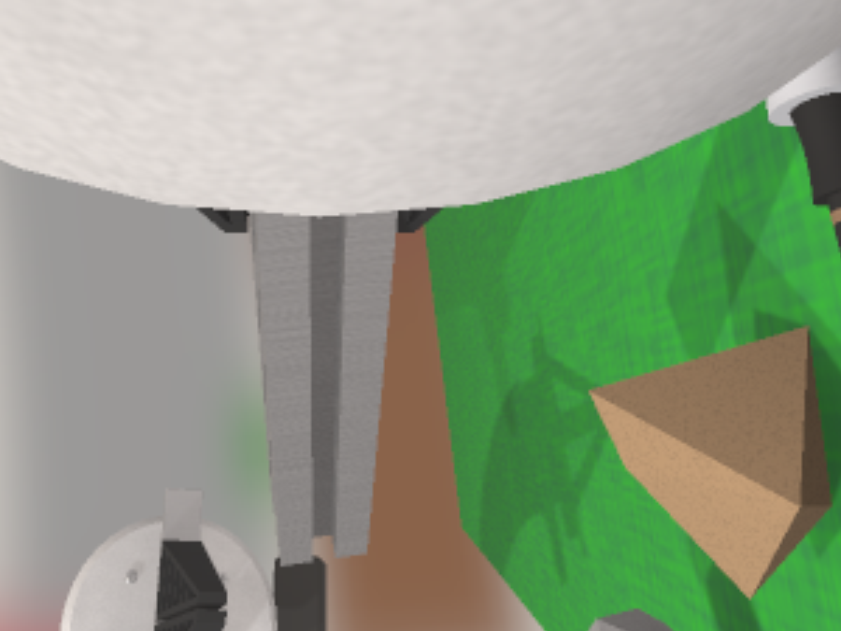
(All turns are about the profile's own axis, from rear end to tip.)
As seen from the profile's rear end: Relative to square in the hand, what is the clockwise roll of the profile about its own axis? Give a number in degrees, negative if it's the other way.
-9
